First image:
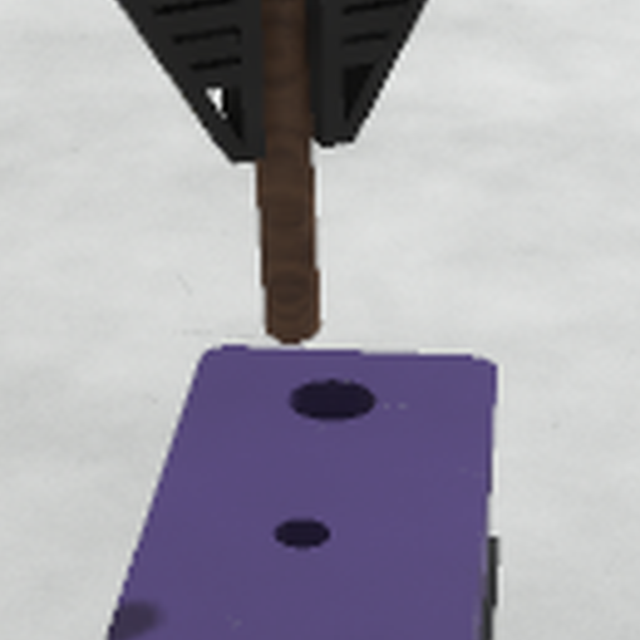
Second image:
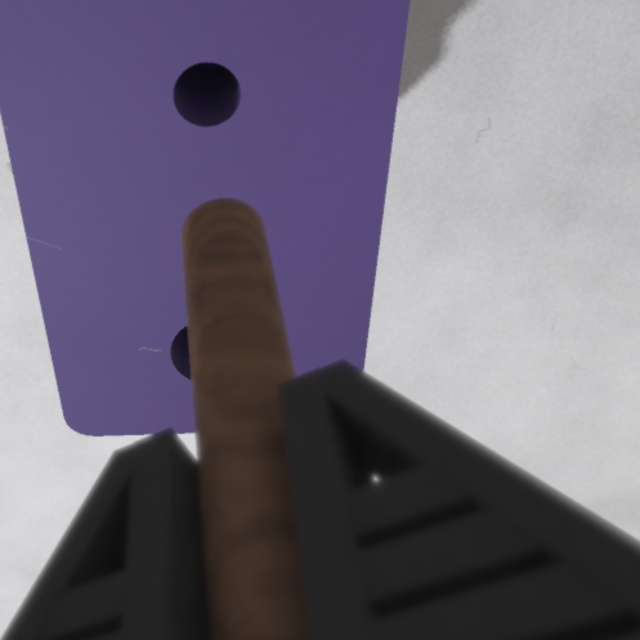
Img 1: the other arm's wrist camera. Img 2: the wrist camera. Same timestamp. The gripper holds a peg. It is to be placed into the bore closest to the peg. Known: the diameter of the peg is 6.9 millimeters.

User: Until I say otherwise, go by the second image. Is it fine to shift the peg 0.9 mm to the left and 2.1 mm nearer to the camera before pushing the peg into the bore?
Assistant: No. That move goes the wrong way. Tilt the peg's rear end 3° to the left, pivoting on its leading end. Shift the peg 0.9 mm to the left and 2.1 mm further from the camera. Then guide it straight in.
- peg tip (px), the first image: (293, 335)
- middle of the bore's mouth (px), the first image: (301, 533)
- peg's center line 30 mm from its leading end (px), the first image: (280, 100)
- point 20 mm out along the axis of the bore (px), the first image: (302, 395)
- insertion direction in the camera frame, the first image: [0.05, 0.84, 0.53]
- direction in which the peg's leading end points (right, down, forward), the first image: [0.11, 0.84, 0.54]
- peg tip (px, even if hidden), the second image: (222, 229)
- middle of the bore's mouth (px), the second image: (206, 95)
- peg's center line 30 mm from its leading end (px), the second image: (262, 515)
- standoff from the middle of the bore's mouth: 29.3 mm
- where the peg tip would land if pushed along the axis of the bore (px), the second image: (214, 75)
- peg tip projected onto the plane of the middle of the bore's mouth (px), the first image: (292, 541)
